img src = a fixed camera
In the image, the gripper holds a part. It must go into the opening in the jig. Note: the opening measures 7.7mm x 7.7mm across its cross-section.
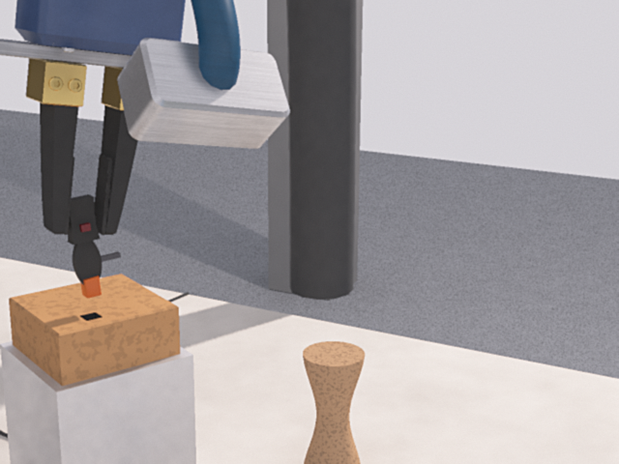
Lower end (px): (92, 295)
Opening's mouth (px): (91, 316)
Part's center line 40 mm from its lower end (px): (78, 206)
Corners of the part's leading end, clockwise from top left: (81, 295), (96, 291), (102, 294), (87, 298)
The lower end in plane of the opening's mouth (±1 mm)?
No
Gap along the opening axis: 8.4 mm
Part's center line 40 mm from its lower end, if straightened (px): (86, 206)
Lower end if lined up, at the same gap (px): (90, 298)
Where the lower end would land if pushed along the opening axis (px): (93, 313)
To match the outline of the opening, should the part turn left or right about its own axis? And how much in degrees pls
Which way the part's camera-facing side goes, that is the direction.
Can't tell exactly from this view: somewhere between 3° left and 27° right. I'd look again from closer, or from another side.
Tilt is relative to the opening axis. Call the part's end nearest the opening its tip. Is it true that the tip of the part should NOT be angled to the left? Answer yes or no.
no
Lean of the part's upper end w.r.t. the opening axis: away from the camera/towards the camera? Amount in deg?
Away, 2°
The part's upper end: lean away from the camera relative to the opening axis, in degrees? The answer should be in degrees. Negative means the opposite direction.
2
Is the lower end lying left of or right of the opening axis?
Right
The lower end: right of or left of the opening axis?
Right
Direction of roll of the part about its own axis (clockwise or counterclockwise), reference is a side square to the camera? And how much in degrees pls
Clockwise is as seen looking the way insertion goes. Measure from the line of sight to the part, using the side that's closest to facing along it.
Unclear from this view: somewhere between 6° counterclockwise and 36° counterclockwise. A closer look or another angle would help.
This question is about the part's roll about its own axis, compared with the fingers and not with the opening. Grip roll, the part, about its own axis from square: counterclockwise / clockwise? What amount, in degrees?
Can't tell exactly from this view: somewhere between 26° clockwise and 4° counterclockwise. A closer look or another angle would help.
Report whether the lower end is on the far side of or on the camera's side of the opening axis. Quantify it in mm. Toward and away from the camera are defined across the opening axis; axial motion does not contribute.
Far side, 4.1 mm
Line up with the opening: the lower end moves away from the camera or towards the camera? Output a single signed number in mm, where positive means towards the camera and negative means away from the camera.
4.1
